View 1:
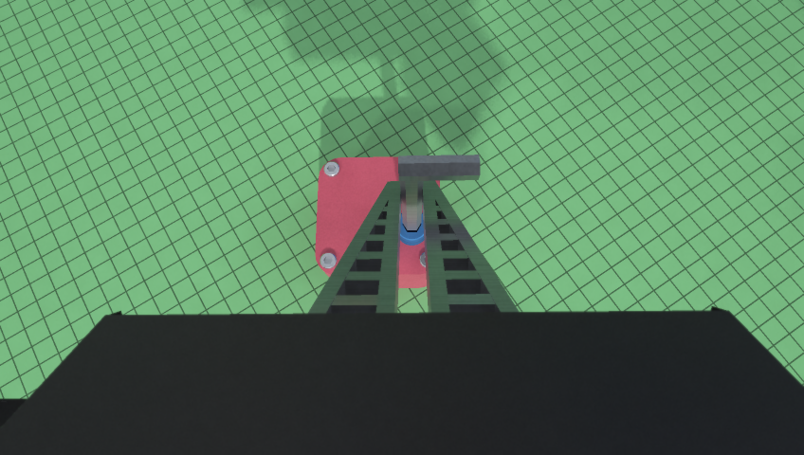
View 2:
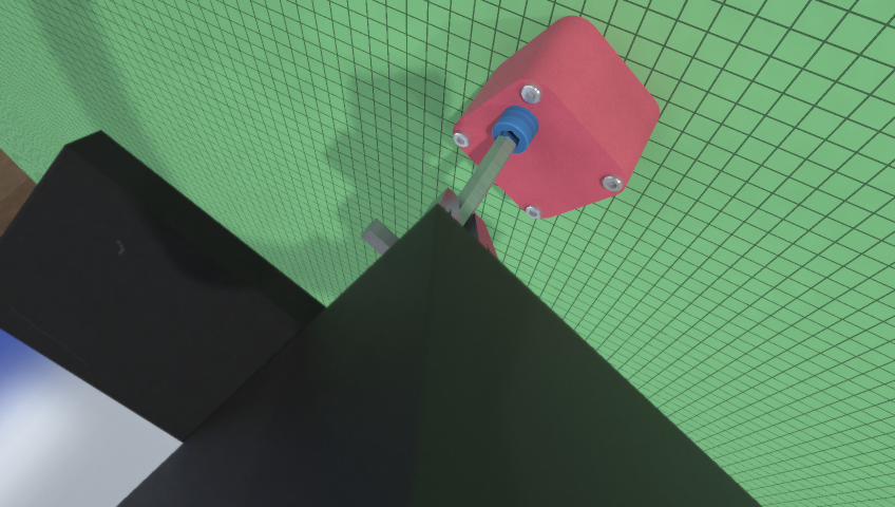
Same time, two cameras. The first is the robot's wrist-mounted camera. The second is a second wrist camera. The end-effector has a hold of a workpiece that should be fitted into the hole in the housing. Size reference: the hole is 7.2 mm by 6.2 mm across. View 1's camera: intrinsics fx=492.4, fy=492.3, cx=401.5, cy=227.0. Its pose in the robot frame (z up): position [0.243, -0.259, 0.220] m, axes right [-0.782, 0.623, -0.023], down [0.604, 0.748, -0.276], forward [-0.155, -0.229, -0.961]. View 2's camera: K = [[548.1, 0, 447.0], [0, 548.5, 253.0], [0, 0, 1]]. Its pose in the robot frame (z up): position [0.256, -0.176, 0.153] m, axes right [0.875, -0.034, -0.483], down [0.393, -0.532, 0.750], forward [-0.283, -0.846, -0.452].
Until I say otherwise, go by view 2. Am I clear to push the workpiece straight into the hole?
Yes. It's lined up and straight, so slide it straight in.
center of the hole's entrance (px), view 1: [411, 224]
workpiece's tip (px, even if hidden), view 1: [411, 222]
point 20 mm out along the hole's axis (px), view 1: [411, 207]
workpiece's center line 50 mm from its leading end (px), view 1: [411, 171]
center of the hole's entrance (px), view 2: [509, 138]
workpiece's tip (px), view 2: [506, 142]
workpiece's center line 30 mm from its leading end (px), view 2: [460, 212]
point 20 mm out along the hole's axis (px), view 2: [479, 184]
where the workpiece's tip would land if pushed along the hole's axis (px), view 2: [509, 138]
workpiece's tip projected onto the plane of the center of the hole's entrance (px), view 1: [411, 224]
